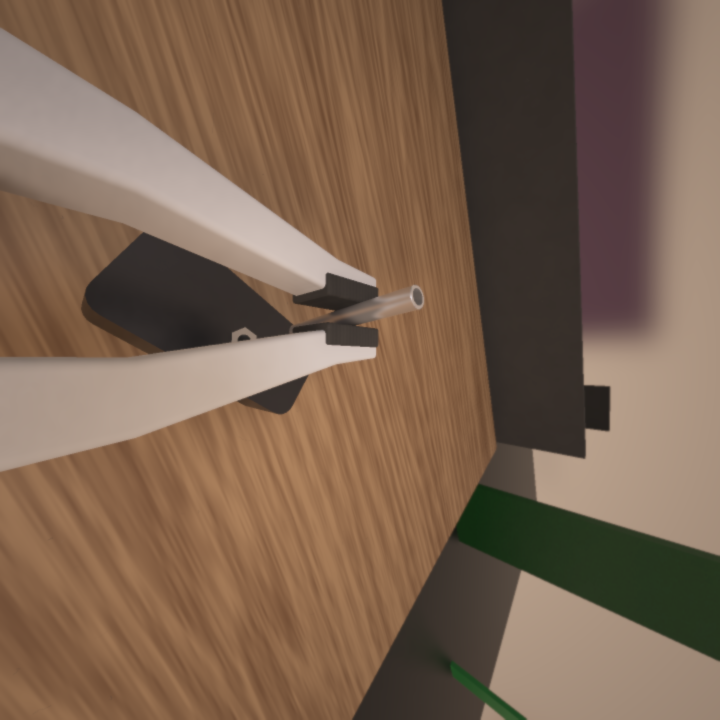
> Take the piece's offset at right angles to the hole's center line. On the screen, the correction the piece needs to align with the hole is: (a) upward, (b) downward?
(b) downward
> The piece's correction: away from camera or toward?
Toward the camera.
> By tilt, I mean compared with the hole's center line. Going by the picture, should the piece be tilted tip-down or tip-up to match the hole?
tip-up
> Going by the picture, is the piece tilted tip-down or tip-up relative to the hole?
tip-down
